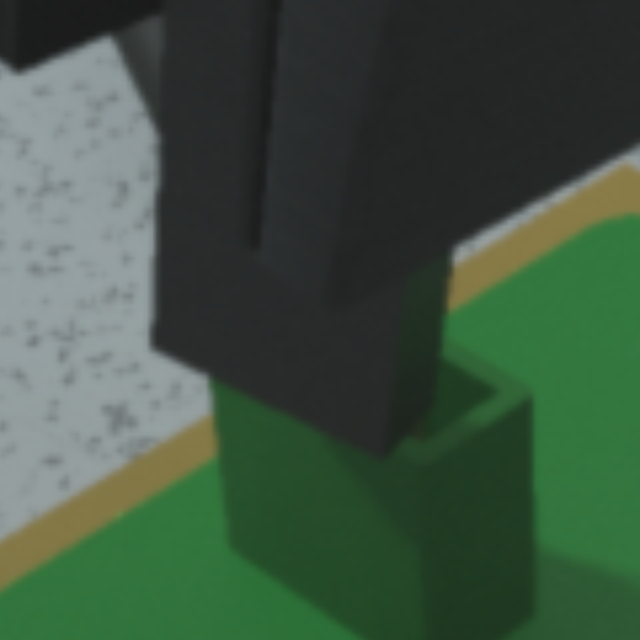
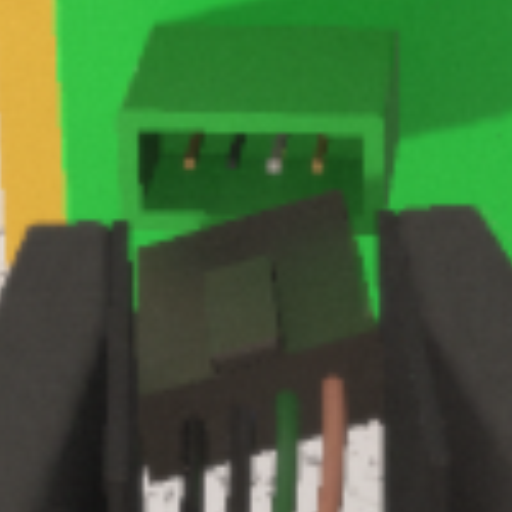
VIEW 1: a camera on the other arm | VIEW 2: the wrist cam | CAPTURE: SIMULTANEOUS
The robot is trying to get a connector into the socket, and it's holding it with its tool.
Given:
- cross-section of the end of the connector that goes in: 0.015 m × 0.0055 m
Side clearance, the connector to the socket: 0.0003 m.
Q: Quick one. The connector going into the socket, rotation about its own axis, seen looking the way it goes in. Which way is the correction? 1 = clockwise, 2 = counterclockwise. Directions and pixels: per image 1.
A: 1

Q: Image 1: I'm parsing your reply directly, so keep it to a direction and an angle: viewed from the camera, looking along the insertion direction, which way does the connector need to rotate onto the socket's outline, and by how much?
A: clockwise 15.5°

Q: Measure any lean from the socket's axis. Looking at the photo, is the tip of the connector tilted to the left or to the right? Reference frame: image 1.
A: To the left.

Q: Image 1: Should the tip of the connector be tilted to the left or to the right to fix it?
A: The tip should be tilted to the right.

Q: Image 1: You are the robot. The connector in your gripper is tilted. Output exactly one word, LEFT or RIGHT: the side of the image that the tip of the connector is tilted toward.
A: LEFT

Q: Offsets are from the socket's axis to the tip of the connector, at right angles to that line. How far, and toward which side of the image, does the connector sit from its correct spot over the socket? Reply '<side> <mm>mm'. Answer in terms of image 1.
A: left 4mm

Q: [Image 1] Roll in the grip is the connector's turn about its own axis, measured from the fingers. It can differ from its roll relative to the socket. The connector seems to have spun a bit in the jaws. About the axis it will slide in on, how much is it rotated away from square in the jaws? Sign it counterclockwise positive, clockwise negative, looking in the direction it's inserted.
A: 14.7°

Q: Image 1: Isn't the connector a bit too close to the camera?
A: Yes

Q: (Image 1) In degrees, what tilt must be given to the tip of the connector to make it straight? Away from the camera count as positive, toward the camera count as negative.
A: -4.2°

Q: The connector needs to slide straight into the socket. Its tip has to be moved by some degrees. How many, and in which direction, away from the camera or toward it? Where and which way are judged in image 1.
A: 4.2 degrees, toward the camera.

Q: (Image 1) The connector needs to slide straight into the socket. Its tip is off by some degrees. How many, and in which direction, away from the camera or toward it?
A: 4.2 degrees, away from the camera.
